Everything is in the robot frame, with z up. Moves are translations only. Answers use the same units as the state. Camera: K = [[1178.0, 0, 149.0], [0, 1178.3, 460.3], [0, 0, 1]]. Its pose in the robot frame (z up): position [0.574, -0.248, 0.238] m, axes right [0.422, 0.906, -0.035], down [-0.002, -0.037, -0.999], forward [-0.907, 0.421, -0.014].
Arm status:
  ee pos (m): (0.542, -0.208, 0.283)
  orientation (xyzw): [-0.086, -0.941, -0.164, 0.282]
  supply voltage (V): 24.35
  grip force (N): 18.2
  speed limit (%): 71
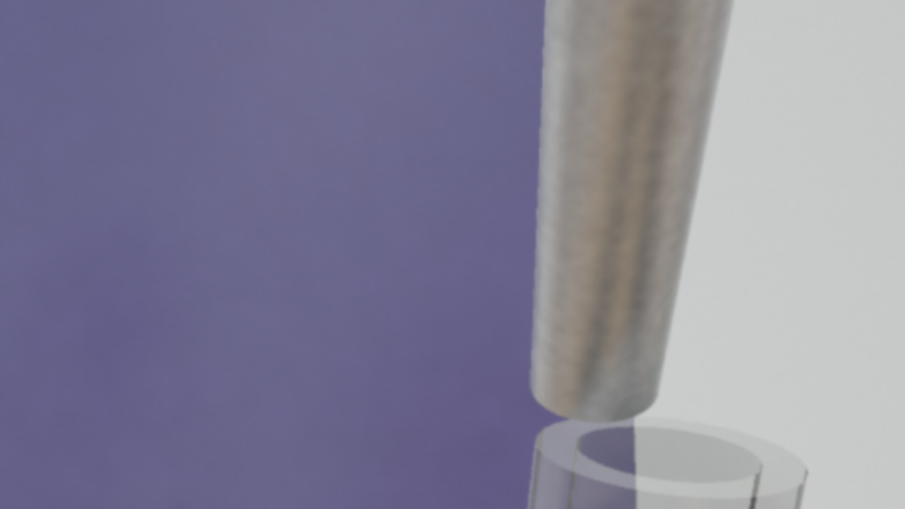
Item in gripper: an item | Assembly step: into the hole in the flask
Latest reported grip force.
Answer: 18.2 N
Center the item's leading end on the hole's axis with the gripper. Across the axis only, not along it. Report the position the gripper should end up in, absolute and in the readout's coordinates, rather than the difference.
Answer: (0.546, -0.205, 0.282)
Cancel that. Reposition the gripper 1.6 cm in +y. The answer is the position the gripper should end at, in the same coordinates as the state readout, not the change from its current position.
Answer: (0.542, -0.192, 0.283)
